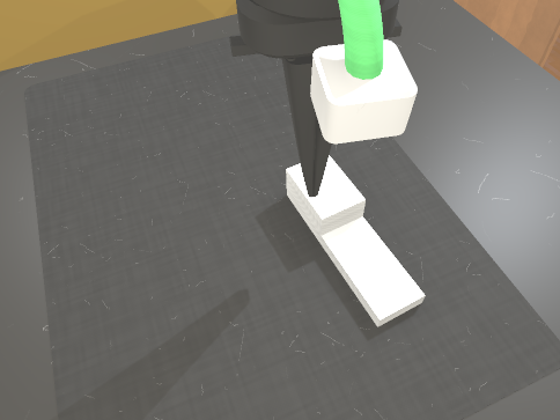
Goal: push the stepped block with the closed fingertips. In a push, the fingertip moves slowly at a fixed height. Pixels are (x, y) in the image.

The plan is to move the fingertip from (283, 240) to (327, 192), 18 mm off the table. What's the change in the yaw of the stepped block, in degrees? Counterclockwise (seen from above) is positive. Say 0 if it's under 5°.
-25
